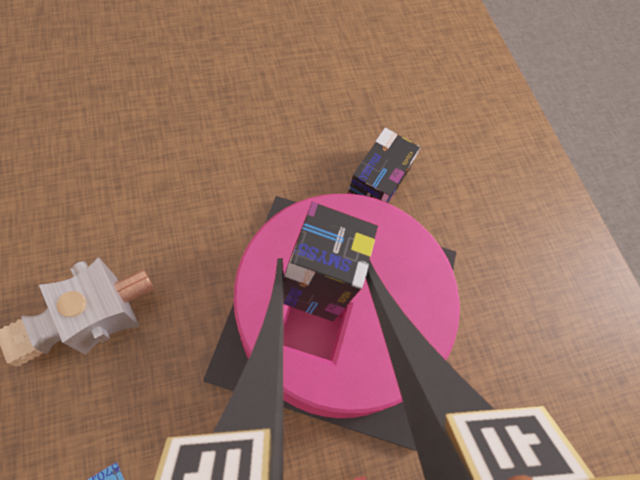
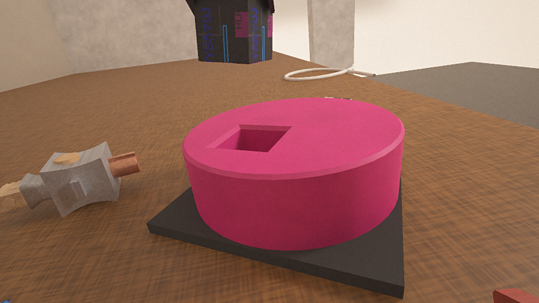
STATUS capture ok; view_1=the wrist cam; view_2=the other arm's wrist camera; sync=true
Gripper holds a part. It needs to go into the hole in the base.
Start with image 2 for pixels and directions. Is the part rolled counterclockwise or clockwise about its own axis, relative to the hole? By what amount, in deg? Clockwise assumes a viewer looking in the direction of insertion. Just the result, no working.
0 degrees
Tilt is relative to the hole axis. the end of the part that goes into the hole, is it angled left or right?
left
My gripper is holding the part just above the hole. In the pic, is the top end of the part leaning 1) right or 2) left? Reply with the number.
1
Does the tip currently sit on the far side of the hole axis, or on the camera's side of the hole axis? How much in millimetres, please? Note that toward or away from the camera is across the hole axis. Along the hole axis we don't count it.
far side, 7.8 mm
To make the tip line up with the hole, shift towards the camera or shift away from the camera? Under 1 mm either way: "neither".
towards
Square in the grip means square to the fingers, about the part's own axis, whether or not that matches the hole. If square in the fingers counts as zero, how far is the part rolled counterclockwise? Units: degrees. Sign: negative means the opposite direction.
-21
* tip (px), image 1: (312, 284)
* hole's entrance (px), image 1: (313, 323)
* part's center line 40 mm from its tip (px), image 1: (335, 244)
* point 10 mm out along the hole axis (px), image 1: (314, 317)
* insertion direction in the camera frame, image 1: [-0.09, 0.41, 0.91]
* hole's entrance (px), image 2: (251, 136)
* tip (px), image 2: (237, 60)
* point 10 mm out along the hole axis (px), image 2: (248, 116)
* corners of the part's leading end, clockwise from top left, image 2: (198, 61), (227, 57), (272, 59), (249, 64)
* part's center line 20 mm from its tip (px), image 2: (235, 11)
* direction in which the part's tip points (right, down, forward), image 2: [-0.01, 0.92, 0.40]
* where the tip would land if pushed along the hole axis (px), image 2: (247, 131)
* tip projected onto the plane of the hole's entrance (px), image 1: (307, 307)
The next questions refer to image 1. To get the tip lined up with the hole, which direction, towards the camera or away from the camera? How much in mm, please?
towards, 6.4 mm
